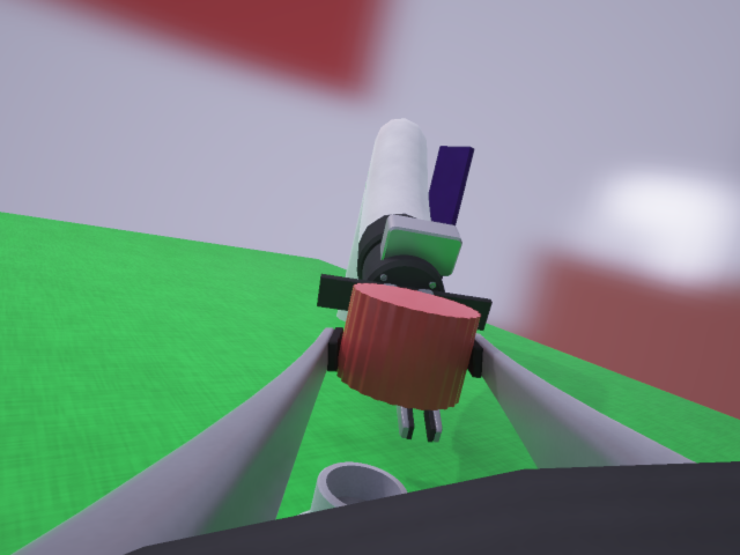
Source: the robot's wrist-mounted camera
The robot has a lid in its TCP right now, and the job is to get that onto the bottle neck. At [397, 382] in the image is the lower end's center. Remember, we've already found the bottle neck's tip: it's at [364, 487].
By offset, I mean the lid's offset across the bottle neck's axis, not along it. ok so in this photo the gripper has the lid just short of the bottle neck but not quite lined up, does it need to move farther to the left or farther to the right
farther to the left
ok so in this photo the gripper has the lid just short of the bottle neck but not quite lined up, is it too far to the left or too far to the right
too far to the right
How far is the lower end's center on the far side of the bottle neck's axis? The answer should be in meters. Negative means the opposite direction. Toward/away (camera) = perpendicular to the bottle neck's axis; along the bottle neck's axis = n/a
-0.0008
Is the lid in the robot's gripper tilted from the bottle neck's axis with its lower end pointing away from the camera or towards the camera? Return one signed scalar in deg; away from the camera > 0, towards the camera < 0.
0
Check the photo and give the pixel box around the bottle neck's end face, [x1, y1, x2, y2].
[319, 462, 408, 516]
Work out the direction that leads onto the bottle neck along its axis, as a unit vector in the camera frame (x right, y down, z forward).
[-0.22, 0.97, 0.12]
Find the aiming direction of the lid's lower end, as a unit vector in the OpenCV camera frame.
[-0.21, 0.97, 0.12]
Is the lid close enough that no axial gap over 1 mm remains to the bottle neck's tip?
no
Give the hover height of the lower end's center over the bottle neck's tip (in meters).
0.0322 m
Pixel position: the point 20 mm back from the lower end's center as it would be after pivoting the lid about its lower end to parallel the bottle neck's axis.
[414, 311]
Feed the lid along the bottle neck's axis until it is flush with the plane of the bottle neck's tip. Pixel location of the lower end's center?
[370, 490]
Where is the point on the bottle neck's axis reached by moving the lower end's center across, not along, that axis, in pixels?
[390, 379]
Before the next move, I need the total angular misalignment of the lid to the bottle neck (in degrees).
1°
